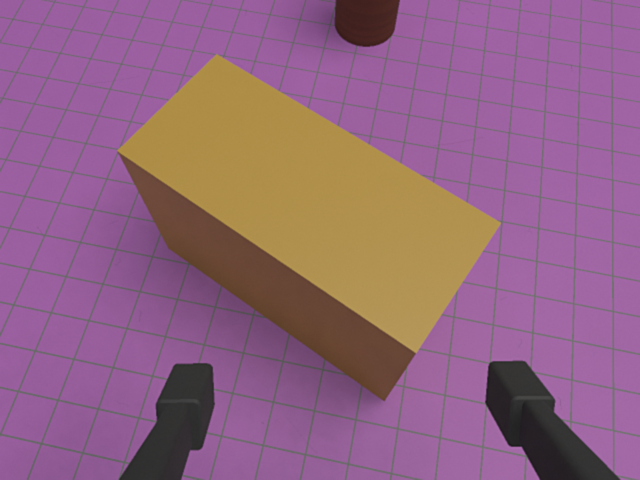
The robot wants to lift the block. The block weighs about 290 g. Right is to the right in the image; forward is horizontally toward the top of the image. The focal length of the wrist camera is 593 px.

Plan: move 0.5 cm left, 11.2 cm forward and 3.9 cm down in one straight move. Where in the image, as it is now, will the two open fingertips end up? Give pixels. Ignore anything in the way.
(237, 102) and (408, 102)

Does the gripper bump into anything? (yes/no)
yes

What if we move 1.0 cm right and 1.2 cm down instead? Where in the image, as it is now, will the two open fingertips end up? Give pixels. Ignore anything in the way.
(260, 395) and (511, 393)

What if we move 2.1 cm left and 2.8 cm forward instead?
(140, 272) and (391, 270)

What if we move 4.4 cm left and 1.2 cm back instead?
(15, 438) and (300, 435)

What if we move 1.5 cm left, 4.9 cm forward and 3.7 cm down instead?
(197, 257) and (393, 256)

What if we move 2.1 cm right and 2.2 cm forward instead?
(305, 295) and (558, 294)

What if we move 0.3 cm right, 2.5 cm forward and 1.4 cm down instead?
(240, 305) and (472, 304)

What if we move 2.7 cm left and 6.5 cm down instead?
(161, 424) and (353, 422)
